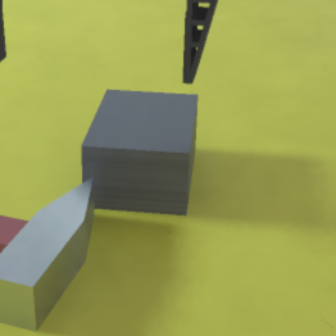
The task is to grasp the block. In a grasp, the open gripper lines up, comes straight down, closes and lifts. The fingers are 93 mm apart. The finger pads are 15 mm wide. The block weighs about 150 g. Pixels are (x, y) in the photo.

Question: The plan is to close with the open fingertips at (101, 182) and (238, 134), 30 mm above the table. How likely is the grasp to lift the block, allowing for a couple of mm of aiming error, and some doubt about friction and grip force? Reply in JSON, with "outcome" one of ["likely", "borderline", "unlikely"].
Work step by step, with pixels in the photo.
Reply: Way in: clear.
The fingers overlap it by 8 mm from their tips.
They meet a corner or a slope.
That's too steep for friction to hold.
Answer: {"outcome": "unlikely"}
